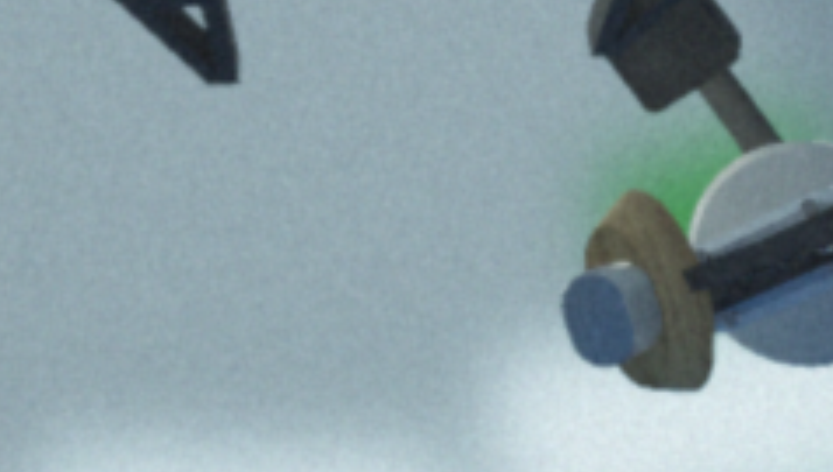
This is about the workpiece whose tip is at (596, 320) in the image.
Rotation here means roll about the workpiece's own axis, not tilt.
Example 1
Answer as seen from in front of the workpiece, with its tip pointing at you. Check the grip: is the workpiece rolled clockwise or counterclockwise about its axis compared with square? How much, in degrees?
9 degrees clockwise
